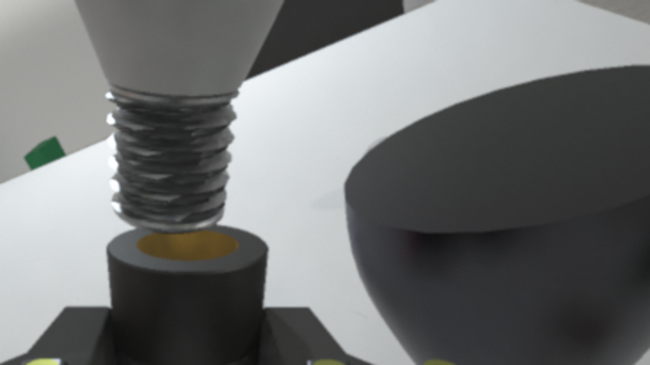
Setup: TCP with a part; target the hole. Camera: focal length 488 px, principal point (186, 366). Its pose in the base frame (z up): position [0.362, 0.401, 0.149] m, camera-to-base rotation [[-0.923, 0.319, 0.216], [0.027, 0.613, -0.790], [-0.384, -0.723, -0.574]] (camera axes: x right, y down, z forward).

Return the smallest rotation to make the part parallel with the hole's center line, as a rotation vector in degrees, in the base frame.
[9, 3, 4]

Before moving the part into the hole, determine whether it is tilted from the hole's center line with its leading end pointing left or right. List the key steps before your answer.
Leading end at (168, 210)
20 mm back along its center line: (174, 50)
If it were straight, that would be at (166, 48)
The difference has a component of 8.9 px right
At about 8.1 px/mm, that's 8.9 / 8.1 = 1.1 mm
Its back end leans asin(1.1 / 20) = 3° that way, so its leading end points left
Answer: left

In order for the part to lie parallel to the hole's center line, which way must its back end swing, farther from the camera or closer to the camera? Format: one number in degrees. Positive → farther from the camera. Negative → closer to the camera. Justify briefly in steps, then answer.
If it were straight, the part would be seen about 76° from end-on
It's seen about 67° from end-on
Its back end leans 76 - 67 = 9° closer to the camera, so its leading end points farther from the camera
Answer: 9

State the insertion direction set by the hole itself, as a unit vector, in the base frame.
[0.39, 0.11, -0.92]

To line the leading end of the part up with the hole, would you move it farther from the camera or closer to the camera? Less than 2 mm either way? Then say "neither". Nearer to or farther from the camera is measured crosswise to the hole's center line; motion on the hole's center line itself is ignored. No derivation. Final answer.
farther

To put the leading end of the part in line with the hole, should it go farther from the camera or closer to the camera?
farther

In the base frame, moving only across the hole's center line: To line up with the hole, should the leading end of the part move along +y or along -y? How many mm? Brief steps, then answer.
Move right ≈ 3.0 mm, along [-0.92, 0.01, -0.39]
Move farther from the camera ≈ 13.6 mm, along [0.03, -0.99, -0.11]
y: 3.0 × 0.01 + 13.6 × -0.99 = -13.4 mm
Answer: -y, 13.4 mm

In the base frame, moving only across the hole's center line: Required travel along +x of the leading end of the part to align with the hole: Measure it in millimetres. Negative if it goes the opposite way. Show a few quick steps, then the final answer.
Move right ≈ 3.0 mm, along [-0.92, 0.01, -0.39]
Move farther from the camera ≈ 13.6 mm, along [0.03, -0.99, -0.11]
x: 3.0 × -0.92 + 13.6 × 0.03 = -2.4 mm
Answer: -2.4

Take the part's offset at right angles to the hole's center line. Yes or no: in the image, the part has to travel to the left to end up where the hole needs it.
No

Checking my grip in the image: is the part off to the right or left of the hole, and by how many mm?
Left, 3.0 mm
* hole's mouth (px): (187, 243)
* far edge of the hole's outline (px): (186, 229)
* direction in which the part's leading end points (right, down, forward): [-0.06, 0.76, 0.65]

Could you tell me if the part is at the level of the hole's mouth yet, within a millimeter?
no
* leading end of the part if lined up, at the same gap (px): (187, 190)
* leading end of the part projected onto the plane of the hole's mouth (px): (169, 270)
